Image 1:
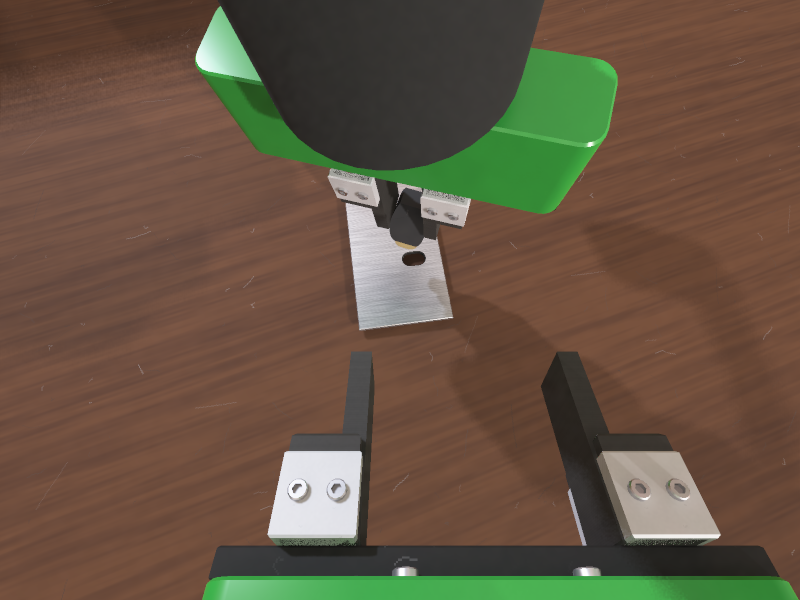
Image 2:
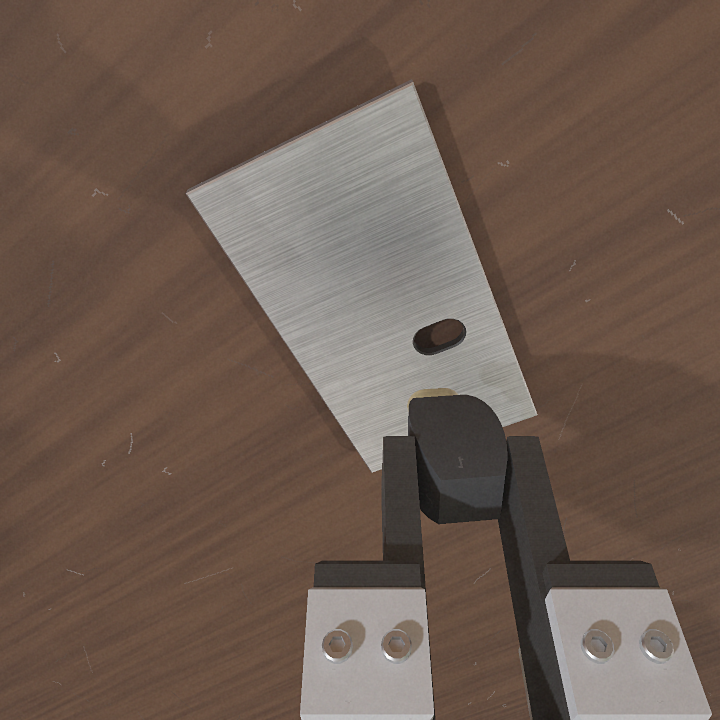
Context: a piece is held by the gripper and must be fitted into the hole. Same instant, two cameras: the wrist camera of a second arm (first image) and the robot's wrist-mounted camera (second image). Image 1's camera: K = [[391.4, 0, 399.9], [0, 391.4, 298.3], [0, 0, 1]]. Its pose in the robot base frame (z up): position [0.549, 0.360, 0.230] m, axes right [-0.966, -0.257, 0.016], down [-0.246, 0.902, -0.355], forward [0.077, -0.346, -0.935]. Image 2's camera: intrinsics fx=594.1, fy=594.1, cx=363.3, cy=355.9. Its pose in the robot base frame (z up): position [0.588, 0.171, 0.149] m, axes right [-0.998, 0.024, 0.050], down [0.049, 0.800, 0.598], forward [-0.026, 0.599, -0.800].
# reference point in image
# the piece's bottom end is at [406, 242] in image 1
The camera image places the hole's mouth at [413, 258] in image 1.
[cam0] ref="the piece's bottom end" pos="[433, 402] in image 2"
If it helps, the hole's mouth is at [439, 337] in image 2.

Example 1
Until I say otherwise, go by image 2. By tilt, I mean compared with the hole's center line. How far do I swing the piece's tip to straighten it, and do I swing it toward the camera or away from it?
8.2°, toward the camera

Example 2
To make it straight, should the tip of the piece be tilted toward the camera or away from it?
The tip should be tilted 8.2° toward the camera.

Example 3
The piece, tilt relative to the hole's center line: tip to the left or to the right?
Left

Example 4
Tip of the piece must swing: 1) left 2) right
2

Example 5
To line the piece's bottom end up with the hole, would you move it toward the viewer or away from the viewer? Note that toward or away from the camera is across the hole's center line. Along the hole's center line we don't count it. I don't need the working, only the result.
Toward

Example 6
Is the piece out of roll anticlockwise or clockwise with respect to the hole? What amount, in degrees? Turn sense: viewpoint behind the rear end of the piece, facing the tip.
Clockwise, 24.1°

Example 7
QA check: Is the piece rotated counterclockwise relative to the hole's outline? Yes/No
No

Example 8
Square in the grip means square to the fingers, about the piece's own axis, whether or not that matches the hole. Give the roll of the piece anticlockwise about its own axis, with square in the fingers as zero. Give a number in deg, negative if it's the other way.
0.9
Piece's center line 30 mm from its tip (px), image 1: [414, 203]
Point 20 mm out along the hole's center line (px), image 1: [415, 241]
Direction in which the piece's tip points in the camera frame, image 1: [-0.11, 0.48, 0.87]
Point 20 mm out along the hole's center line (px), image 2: [452, 387]
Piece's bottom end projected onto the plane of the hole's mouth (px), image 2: [421, 347]
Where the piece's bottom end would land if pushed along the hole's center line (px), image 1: [405, 260]

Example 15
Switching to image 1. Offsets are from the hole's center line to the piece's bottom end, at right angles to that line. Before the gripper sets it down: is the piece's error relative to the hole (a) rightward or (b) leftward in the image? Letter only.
b

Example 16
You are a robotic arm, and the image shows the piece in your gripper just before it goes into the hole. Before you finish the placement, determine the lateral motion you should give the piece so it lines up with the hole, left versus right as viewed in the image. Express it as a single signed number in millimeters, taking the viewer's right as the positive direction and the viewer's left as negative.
+5.0 mm
